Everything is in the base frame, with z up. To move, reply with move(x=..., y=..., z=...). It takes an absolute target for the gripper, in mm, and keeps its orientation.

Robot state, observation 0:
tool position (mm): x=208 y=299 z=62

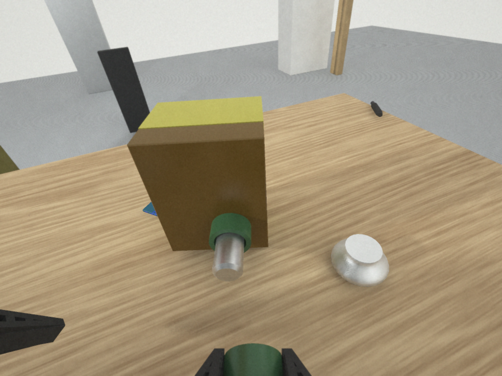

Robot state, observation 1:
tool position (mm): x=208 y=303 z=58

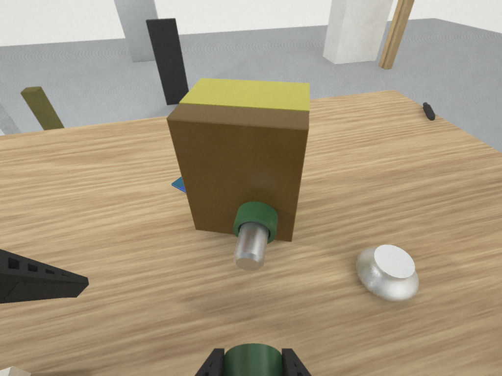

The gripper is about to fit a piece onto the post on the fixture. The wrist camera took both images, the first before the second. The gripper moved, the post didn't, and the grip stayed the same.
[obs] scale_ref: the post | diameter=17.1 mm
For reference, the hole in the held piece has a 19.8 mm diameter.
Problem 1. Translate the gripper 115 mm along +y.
move(x=208, y=418, z=58)
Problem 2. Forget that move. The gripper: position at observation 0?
x=208 y=299 z=62
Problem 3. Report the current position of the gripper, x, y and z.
x=208 y=303 z=58
